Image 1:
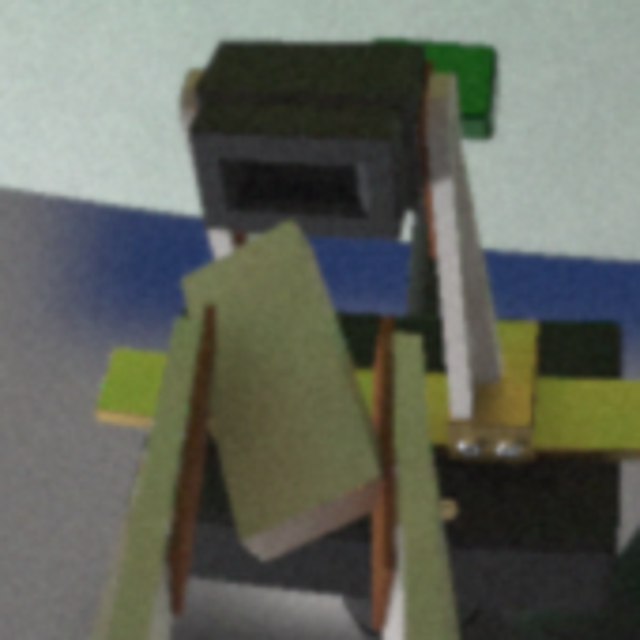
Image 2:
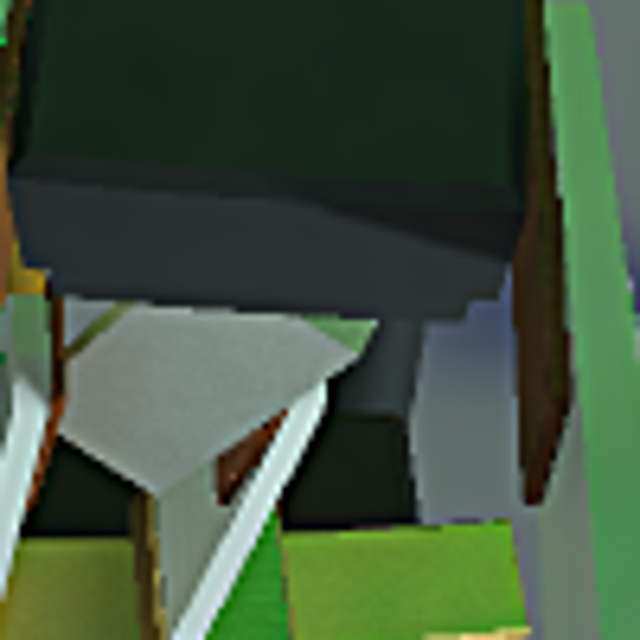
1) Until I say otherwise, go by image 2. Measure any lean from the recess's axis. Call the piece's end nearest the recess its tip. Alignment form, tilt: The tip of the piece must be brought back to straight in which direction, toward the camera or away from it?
The tip must be brought back 5° toward the camera.
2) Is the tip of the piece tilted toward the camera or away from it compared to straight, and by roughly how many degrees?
Away from the camera, 5°
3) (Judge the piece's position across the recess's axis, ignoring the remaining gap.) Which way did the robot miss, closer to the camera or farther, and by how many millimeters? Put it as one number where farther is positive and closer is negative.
+1 mm
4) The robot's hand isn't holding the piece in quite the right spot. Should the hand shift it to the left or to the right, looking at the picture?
It should shift it to the left.
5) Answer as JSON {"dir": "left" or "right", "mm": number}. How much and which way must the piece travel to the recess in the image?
{"dir": "left", "mm": 2}
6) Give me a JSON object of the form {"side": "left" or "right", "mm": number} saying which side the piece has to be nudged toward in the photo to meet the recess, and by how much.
{"side": "left", "mm": 2}
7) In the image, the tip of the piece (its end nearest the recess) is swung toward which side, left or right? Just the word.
right
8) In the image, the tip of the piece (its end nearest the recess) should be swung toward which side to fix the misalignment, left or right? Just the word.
left
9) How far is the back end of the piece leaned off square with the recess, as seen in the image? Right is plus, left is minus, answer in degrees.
-24°
